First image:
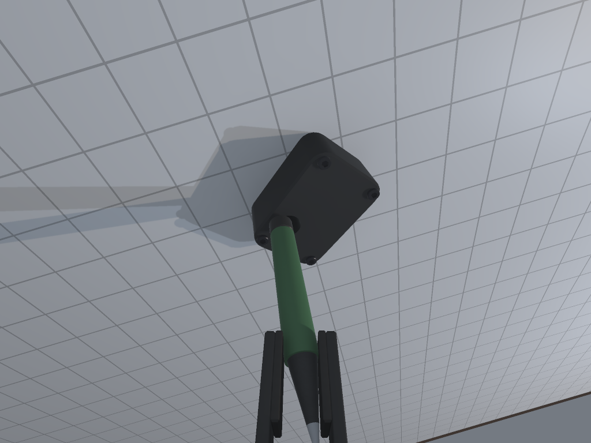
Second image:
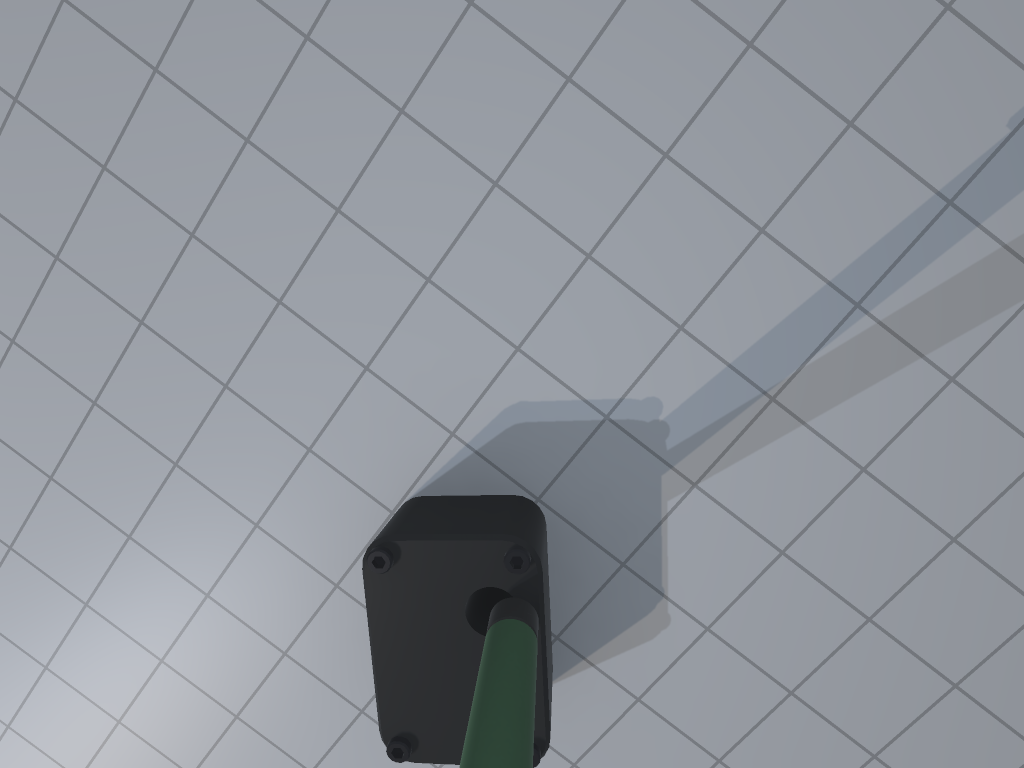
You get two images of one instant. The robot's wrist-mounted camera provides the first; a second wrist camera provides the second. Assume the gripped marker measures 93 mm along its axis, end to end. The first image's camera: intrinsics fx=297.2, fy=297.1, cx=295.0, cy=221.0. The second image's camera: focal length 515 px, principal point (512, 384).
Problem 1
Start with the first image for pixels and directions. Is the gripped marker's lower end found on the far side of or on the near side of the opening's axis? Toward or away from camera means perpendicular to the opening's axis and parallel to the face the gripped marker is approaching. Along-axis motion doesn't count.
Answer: Near side

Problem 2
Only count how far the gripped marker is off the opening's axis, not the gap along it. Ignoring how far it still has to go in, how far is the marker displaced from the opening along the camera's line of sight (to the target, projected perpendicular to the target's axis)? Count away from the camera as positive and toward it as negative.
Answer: -4.0 mm

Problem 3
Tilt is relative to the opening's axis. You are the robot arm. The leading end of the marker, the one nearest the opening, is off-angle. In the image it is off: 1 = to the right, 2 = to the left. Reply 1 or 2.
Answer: 1

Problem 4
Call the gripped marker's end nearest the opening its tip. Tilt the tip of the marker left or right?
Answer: Left
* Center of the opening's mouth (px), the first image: (288, 225)
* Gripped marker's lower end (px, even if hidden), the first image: (280, 223)
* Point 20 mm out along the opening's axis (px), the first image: (295, 253)
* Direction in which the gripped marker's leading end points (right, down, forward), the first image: [-0.14, -0.61, 0.78]
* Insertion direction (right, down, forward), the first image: [-0.17, -0.60, 0.78]
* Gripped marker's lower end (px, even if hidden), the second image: (514, 617)
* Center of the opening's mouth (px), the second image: (492, 612)
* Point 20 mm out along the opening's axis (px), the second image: (478, 673)
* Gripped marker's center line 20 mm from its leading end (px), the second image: (507, 678)
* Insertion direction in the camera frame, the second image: [0.10, -0.16, 0.98]
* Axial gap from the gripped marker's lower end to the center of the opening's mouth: 1.5 mm
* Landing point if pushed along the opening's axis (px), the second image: (514, 614)
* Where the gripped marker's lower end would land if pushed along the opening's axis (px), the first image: (279, 221)

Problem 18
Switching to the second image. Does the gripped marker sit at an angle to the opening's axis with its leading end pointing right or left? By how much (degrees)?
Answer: 1° left
